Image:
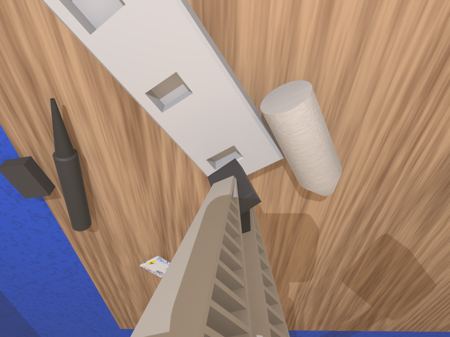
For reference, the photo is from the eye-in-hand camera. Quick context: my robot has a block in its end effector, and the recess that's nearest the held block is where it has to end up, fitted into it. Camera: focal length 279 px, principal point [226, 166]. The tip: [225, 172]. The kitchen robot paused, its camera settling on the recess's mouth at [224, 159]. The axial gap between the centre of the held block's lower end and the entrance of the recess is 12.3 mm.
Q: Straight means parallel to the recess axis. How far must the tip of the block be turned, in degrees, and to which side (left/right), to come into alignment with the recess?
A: 17 degrees, right
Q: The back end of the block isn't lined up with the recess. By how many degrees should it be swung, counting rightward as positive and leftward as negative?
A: -17°
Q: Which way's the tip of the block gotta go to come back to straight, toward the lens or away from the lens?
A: Toward
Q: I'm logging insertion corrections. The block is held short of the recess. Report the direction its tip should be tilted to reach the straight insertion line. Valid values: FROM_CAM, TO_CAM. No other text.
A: TO_CAM
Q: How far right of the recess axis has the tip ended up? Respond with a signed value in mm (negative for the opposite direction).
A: 1
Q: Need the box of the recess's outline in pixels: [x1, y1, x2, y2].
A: [206, 146, 242, 171]
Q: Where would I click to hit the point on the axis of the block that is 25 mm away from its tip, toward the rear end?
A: [240, 204]
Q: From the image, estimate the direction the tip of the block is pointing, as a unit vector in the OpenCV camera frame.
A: [-0.28, -0.58, 0.76]
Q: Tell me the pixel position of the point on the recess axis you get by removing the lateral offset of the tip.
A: [224, 173]
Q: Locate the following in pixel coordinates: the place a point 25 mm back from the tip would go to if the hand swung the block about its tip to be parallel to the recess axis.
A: [224, 207]
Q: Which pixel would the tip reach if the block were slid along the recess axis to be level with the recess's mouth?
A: [225, 157]
